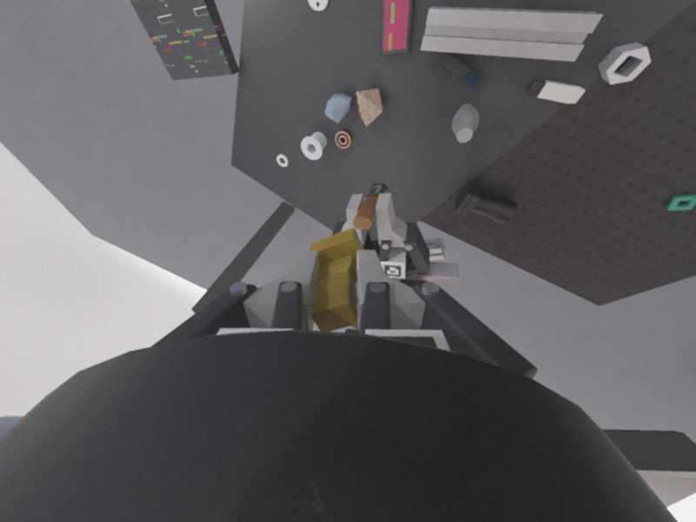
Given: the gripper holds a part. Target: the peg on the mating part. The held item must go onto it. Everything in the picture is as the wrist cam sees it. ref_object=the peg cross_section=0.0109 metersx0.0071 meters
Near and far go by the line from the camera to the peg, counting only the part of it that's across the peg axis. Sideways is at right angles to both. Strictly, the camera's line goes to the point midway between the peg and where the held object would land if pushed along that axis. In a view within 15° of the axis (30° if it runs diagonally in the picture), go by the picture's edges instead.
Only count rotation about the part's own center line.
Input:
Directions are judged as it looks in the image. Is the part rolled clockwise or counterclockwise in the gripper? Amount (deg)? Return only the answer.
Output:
21 deg counterclockwise
